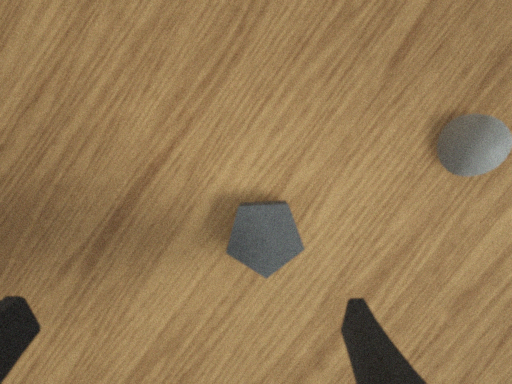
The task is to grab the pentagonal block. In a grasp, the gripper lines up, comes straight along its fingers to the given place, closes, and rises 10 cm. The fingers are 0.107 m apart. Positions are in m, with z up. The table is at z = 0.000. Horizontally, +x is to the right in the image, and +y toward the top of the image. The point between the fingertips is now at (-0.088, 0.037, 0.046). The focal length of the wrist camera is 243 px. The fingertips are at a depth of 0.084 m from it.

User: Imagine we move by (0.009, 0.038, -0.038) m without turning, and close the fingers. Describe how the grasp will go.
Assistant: A finger catches its edge, and pushes it aside.
